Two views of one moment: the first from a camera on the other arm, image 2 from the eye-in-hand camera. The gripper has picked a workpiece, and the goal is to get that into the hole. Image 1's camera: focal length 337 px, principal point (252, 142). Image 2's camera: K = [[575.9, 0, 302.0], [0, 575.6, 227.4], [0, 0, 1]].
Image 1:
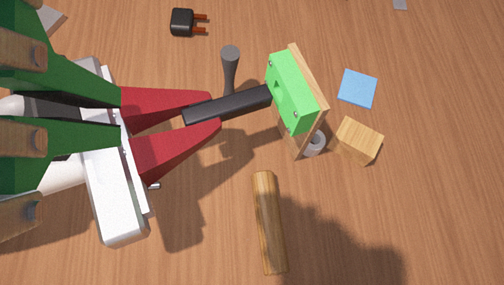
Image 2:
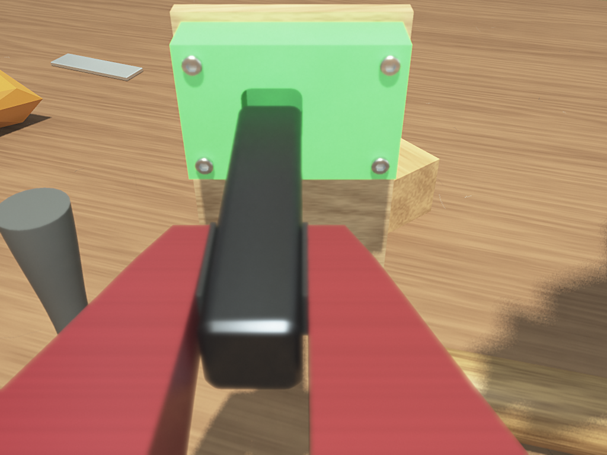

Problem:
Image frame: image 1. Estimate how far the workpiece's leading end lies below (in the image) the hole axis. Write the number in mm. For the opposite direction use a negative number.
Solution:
0.0
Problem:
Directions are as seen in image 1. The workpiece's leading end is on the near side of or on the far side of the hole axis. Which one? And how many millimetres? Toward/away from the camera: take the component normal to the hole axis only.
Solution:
Far side, 0.1 mm
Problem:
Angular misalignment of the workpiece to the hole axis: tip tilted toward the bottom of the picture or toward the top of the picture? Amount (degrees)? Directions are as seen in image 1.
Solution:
0°
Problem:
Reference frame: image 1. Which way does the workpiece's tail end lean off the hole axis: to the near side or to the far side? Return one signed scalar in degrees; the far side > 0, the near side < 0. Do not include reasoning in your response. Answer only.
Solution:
0
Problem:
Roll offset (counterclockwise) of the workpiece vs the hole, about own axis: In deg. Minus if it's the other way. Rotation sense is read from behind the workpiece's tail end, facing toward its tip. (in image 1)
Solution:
0
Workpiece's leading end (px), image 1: (268, 94)
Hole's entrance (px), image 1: (278, 91)
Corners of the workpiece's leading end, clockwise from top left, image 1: (266, 83), (273, 97), (271, 105), (264, 92)
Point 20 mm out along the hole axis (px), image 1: (258, 98)
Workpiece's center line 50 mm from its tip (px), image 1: (216, 111)
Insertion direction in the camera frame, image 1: [0.92, -0.32, 0.21]
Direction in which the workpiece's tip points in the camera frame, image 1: [0.92, -0.32, 0.21]
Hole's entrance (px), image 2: (272, 116)
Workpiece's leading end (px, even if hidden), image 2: (270, 132)
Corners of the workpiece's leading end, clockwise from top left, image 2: (242, 107), (297, 107), (297, 155), (245, 155)
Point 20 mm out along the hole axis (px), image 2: (269, 151)
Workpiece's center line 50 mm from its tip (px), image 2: (260, 248)
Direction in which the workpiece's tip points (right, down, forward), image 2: [0.00, -0.62, 0.79]
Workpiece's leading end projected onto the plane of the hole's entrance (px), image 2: (272, 116)
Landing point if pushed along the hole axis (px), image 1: (278, 91)
